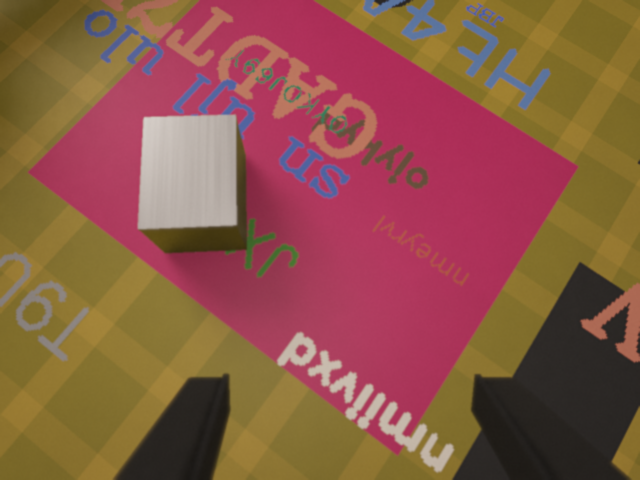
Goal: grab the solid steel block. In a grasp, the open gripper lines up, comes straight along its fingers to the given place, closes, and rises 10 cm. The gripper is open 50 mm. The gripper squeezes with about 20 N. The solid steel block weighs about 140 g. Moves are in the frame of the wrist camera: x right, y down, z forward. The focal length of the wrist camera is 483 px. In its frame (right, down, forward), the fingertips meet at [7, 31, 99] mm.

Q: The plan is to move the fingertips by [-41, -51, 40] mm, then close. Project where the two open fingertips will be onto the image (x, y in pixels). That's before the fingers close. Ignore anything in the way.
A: [112, 171] and [287, 173]

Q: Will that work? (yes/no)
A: yes
